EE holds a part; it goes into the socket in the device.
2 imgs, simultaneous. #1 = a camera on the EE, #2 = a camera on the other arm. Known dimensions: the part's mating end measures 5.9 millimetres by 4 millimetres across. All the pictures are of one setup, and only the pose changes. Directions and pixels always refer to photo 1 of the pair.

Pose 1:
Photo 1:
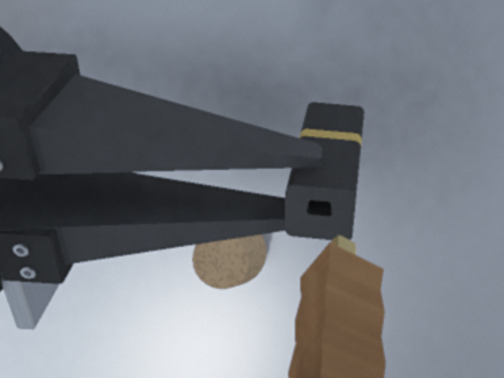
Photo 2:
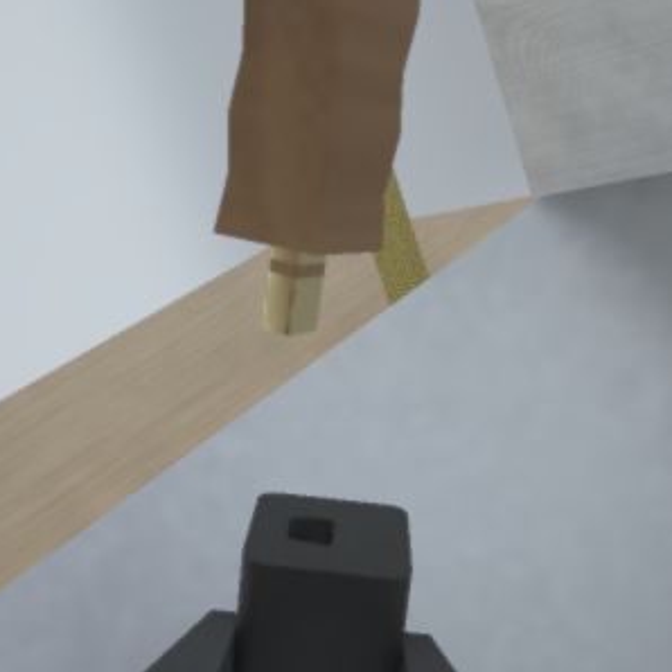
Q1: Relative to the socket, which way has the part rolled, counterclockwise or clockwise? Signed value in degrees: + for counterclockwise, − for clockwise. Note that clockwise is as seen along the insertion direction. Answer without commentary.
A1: -29

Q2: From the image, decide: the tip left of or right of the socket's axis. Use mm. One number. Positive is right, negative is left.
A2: 7

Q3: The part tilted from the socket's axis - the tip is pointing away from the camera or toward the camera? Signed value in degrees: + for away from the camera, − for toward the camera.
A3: -2

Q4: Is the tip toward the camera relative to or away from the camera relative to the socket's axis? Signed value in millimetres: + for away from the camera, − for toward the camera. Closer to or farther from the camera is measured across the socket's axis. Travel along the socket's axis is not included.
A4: -5

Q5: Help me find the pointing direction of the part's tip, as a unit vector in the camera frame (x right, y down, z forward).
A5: [0.05, -0.63, 0.78]

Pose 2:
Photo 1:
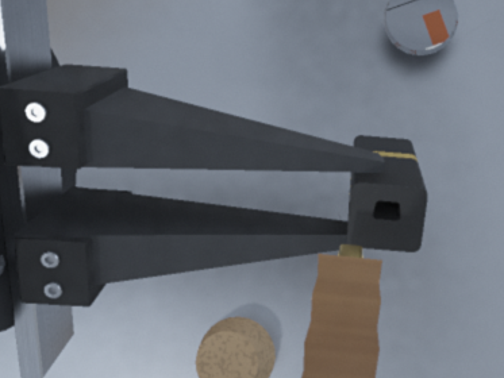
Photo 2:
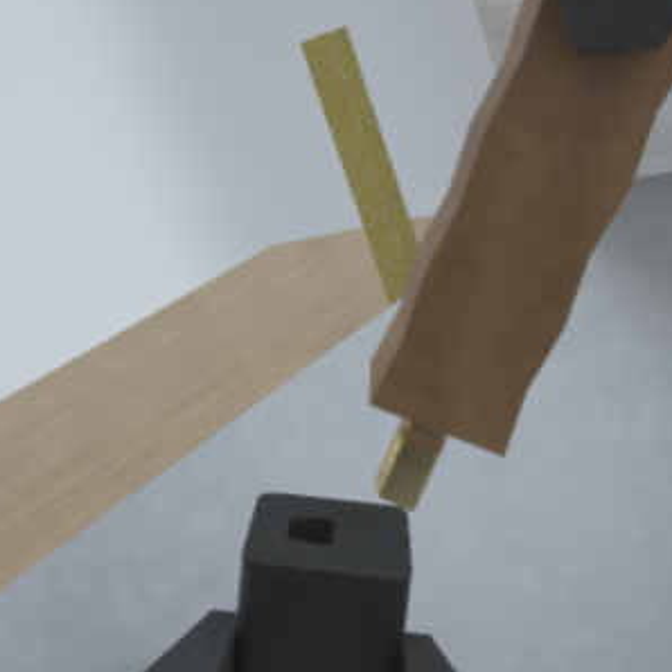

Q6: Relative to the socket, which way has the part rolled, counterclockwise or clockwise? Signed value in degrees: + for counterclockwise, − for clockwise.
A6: 0

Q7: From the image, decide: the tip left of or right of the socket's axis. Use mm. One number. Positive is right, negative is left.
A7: -9

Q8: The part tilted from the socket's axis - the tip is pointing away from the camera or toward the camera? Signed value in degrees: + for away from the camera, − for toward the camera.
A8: -15

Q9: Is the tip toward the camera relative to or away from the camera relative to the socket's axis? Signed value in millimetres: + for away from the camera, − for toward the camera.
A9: 7

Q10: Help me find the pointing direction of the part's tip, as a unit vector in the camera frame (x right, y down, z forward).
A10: [0.08, -0.59, 0.80]

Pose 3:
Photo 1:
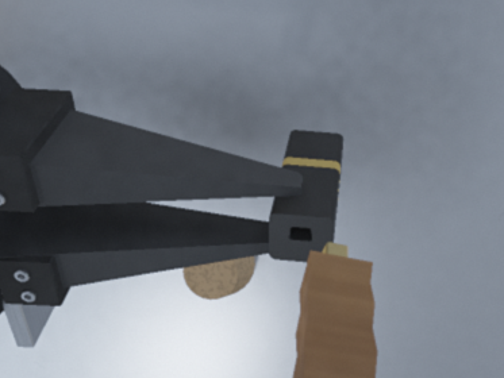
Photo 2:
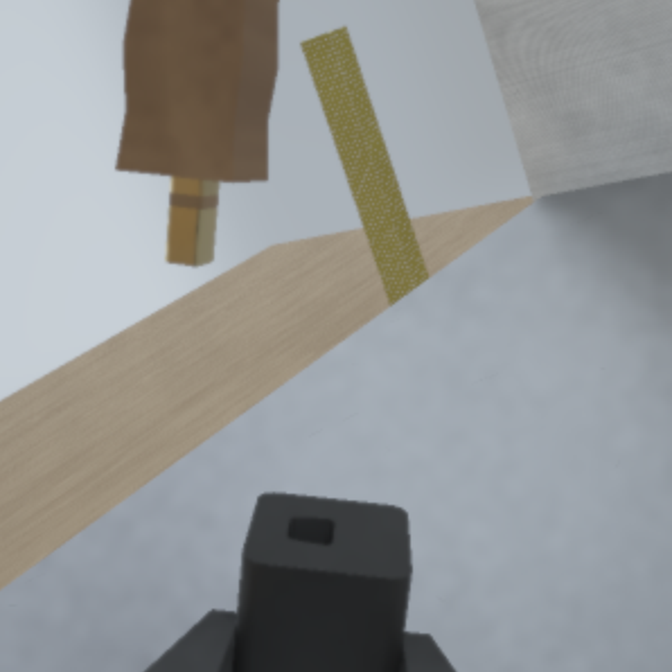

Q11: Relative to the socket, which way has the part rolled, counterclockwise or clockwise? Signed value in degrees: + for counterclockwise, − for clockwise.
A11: -10

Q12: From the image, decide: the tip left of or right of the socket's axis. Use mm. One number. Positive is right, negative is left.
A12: 9

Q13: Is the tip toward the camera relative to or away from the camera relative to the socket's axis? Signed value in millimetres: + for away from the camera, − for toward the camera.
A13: -17

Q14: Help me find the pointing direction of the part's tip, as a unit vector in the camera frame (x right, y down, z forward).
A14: [0.02, -0.59, 0.80]
